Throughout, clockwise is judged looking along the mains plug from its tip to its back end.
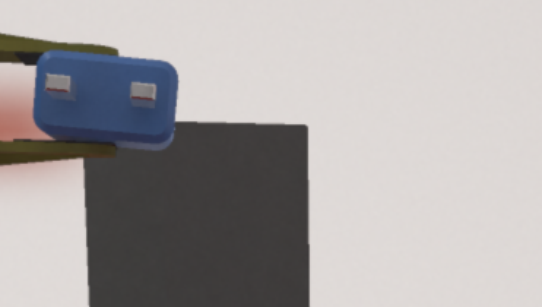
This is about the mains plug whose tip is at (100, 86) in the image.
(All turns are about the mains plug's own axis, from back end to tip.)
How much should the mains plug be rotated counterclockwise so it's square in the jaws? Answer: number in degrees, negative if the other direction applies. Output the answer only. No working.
3.6
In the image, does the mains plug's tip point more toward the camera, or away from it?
Toward
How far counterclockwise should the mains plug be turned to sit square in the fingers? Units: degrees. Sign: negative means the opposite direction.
3.6
